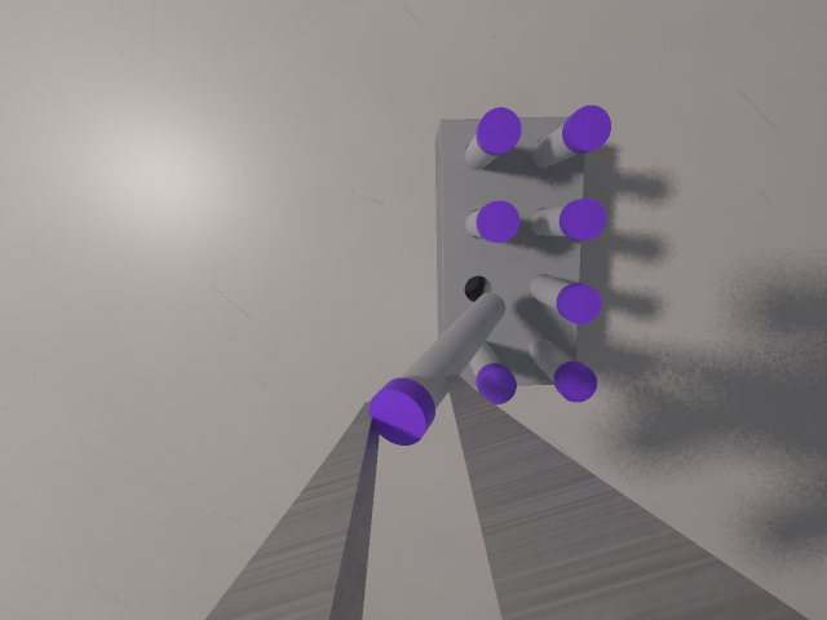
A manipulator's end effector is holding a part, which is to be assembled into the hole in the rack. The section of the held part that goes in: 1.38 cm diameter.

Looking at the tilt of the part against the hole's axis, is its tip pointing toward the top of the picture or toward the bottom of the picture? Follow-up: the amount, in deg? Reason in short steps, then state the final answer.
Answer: Tip at (491, 306)
50 mm back along its center line: (456, 347)
If it were straight, that would be at (517, 331)
The difference has a component of 19.6 px toward the bottom of the picture
At about 2.76 px/mm, that's 19.6 / 2.76 = 7.1 mm
Its tail end leans asin(7.1 / 50) = 8° that way, so its tip points toward the top of the picture
Answer: Up, 8°
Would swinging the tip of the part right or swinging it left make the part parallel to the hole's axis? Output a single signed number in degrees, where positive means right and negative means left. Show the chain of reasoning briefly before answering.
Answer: Tip at (491, 306)
50 mm back along its center line: (456, 347)
If it were straight, that would be at (517, 331)
The difference has a component of 58.1 px left
At about 2.84 px/mm, that's 58.1 / 2.84 = 20.5 mm
Its tail end leans asin(20.5 / 50) = 24° that way, so its tip points right
Answer: -24
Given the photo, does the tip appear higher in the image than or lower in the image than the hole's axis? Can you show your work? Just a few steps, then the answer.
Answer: Tip at (491, 306), hole at (478, 289)
Gap along the axis ≈ 34.8 mm
Pushed straight in, it lands at (479, 295)
Its miss has a component of 6.2 px toward the bottom of the picture
Scale that way ≈ 1.84 px/mm
Offset = 6.2 / 1.84 = 3.4 mm
Answer: Lower
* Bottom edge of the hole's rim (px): (477, 302)
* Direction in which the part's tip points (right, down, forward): [0.41, -0.30, 0.86]
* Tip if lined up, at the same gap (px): (489, 299)
